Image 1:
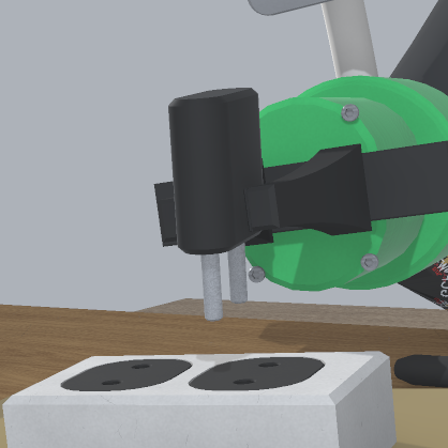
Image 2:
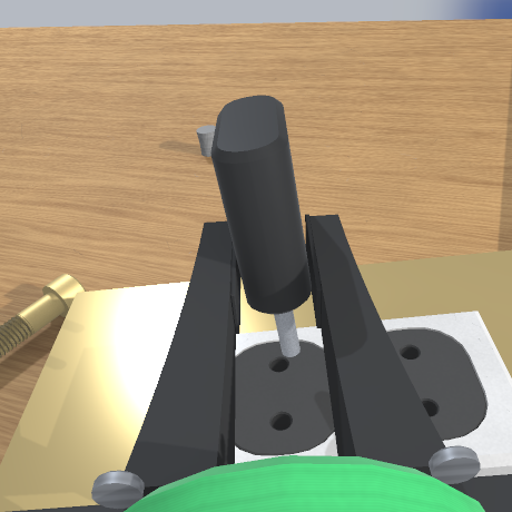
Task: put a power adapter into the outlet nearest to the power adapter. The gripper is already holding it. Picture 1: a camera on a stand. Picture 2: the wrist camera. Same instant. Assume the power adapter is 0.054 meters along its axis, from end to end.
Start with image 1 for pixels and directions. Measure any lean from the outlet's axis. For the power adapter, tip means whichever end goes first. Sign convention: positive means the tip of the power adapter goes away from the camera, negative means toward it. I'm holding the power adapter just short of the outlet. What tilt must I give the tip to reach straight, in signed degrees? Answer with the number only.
-4

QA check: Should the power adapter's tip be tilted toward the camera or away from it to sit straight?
The tip should be tilted 4° toward the camera.

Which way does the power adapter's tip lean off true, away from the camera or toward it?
Away

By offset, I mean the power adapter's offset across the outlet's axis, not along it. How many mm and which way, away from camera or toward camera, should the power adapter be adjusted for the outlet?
4 mm away from the camera.

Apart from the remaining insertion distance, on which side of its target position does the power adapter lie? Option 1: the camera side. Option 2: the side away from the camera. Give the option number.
1

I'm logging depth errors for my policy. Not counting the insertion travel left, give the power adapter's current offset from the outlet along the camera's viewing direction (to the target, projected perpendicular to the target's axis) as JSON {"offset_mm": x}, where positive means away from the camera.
{"offset_mm": -4}

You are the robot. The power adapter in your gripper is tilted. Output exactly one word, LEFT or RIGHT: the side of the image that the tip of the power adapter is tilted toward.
LEFT

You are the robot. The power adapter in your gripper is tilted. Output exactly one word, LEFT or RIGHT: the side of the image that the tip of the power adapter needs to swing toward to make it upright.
RIGHT

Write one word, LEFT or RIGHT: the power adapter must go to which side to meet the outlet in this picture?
RIGHT

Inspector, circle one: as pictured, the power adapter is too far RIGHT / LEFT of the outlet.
Left
